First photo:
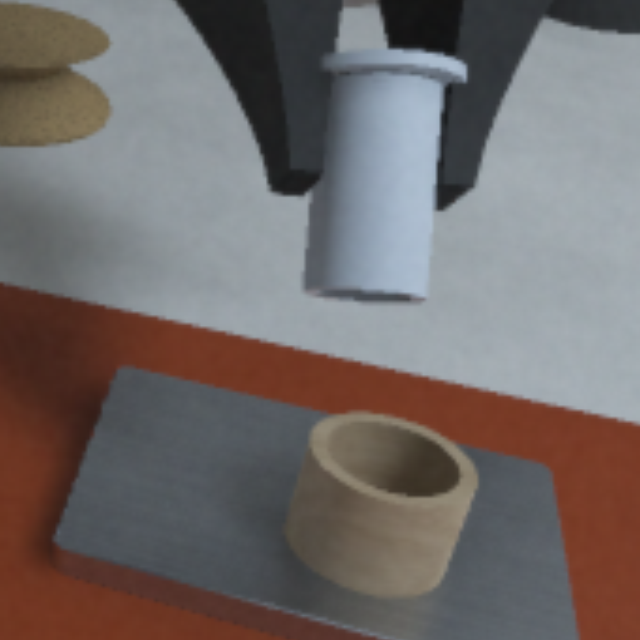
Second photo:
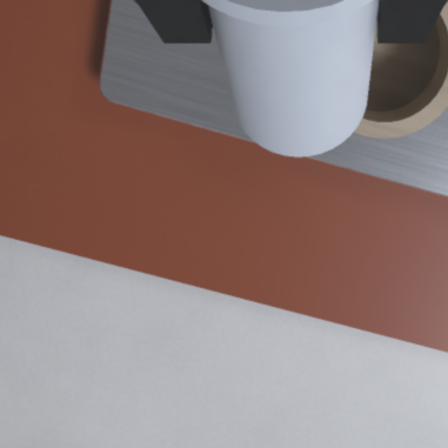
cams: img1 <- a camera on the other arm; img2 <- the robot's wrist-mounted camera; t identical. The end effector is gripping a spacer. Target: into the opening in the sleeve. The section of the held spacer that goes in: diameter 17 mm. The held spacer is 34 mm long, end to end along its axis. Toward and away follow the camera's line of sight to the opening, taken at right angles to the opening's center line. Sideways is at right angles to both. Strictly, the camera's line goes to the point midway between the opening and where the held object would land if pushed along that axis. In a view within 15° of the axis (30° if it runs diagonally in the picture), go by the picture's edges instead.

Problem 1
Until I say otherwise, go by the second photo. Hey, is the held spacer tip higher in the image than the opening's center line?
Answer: No

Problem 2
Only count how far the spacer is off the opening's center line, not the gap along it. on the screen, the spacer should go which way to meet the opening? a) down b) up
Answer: b

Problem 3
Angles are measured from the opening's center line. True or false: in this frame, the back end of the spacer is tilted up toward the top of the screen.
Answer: True

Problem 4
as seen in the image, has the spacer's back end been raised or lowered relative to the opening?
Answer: it's been raised.

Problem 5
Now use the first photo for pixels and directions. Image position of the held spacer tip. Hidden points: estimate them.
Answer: (363, 296)

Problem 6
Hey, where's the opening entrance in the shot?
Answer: (392, 457)

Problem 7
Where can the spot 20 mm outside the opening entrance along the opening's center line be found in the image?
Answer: (427, 351)

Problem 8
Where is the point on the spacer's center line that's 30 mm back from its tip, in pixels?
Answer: (379, 97)

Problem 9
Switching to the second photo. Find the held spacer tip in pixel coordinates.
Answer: (299, 92)

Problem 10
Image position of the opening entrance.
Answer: (386, 56)

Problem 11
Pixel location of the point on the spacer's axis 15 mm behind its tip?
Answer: (295, 20)

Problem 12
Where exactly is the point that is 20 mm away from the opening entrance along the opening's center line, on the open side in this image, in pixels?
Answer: (395, 66)

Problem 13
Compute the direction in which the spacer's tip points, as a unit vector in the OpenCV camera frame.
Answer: [0.00, 0.16, 0.99]

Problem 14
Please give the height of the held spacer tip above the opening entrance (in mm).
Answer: 29.7 mm

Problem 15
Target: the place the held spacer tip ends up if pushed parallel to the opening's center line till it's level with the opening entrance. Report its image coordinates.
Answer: (306, 71)

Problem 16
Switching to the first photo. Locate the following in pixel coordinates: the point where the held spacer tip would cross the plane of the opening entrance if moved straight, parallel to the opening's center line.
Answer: (315, 458)
